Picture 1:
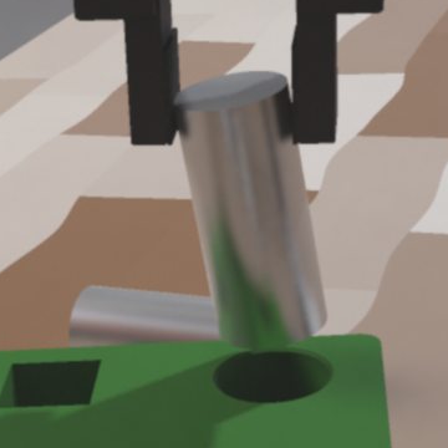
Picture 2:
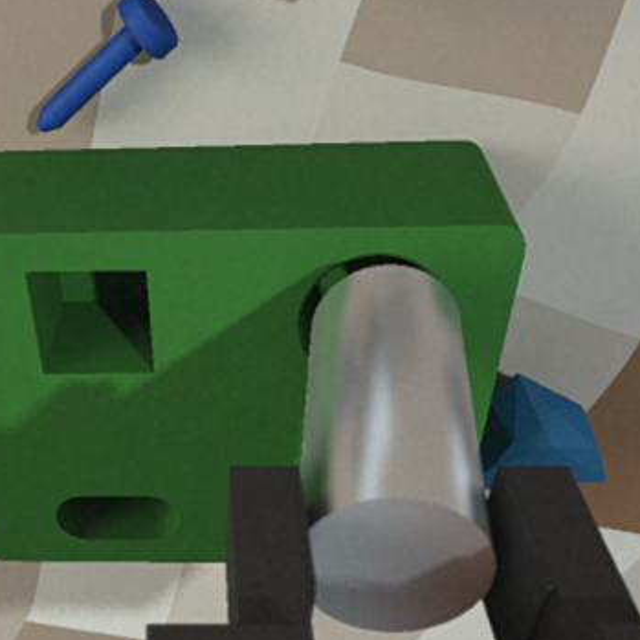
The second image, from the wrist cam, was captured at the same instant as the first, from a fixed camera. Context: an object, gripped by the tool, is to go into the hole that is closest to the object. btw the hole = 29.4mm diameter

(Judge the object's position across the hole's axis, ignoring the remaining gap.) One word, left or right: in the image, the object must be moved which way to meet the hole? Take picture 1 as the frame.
left

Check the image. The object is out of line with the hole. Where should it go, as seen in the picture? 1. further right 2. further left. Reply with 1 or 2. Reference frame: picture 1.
2

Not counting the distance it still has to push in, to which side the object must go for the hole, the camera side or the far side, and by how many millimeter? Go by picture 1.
To the camera side, 5.1 mm.

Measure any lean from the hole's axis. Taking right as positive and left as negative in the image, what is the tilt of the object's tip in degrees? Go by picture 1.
5°
